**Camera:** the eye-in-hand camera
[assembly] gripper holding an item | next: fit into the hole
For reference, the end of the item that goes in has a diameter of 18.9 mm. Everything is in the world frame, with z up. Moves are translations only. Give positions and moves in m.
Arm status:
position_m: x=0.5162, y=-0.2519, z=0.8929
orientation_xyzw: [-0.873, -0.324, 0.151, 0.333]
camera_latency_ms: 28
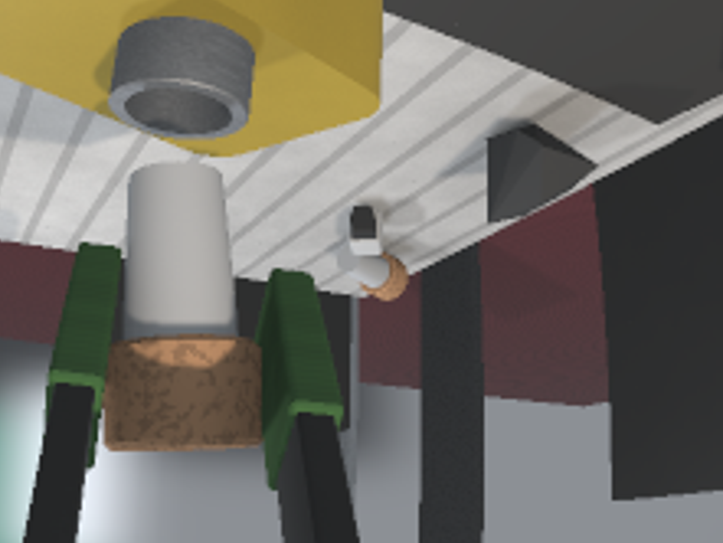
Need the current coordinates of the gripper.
x=0.5162, y=-0.2519, z=0.8929
